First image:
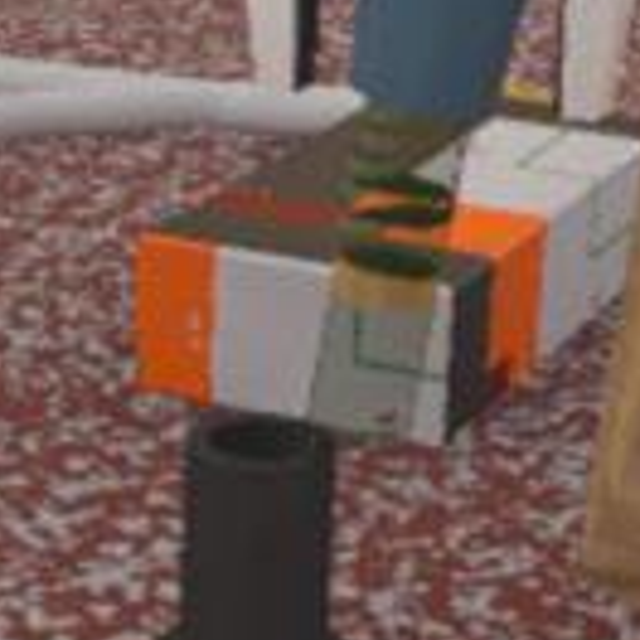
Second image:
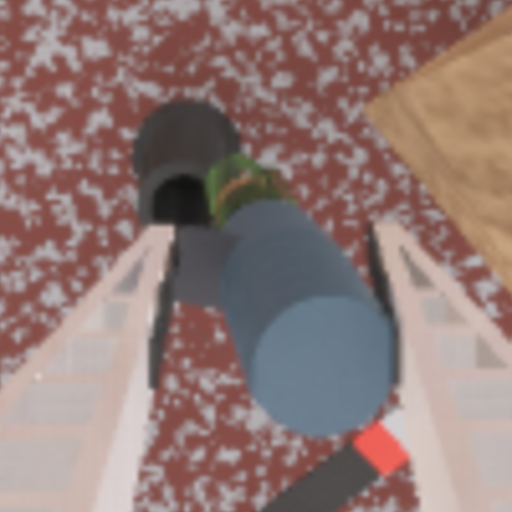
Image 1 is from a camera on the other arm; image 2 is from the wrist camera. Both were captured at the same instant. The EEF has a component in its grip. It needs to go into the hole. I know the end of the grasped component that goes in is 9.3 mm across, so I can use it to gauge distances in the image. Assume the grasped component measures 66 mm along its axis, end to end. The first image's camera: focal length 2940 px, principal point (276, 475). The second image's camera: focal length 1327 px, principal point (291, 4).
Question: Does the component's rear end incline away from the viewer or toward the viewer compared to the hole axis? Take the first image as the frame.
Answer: away
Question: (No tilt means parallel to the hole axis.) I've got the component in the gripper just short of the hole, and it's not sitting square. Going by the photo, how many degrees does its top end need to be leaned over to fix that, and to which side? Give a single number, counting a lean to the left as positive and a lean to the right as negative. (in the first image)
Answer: 8°
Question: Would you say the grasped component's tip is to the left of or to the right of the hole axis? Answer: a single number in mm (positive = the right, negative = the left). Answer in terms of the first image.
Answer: 8.4
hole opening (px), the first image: (260, 440)
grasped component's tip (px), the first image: (355, 433)
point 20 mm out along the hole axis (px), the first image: (268, 223)
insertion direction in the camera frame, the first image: [-0.04, 0.92, 0.38]
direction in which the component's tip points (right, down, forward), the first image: [-0.17, 0.93, 0.34]
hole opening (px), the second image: (183, 206)
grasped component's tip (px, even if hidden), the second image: (237, 185)
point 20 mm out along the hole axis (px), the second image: (179, 262)
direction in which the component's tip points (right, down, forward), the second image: [-0.17, -0.12, 0.98]
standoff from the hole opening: 0.8 mm
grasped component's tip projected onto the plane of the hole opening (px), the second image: (237, 183)
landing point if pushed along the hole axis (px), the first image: (355, 441)
